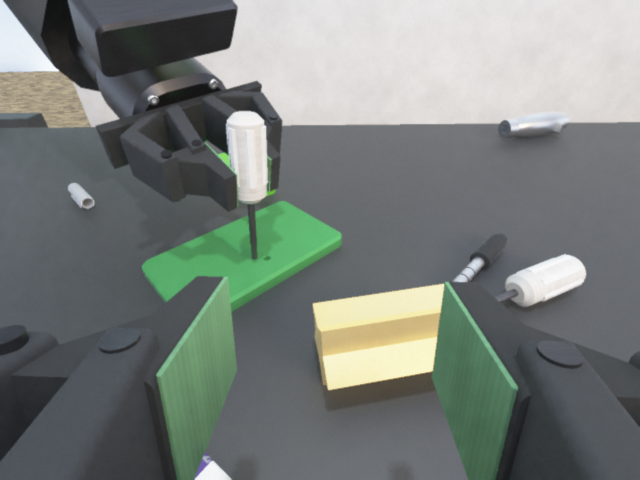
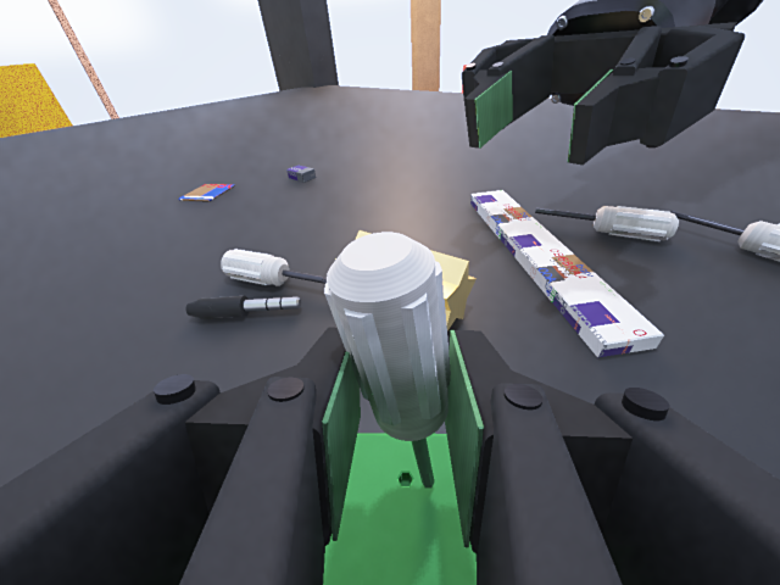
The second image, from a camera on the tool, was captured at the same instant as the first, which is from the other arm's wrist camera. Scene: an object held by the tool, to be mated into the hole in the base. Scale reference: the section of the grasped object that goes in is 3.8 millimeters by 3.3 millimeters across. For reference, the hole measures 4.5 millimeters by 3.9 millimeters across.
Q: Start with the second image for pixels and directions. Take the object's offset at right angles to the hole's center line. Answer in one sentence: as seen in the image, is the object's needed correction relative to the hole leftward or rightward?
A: Its needed correction is leftward.

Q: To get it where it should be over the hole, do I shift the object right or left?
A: left

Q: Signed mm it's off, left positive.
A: -6.8 mm

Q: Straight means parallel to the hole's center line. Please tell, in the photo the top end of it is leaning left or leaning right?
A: left

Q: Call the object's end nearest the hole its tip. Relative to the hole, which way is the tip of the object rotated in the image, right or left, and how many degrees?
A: Right, 5 degrees

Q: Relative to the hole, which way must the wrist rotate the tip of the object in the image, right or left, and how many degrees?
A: Left, 5 degrees

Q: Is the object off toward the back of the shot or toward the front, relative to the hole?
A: Toward the front

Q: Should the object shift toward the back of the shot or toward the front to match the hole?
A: Toward the back
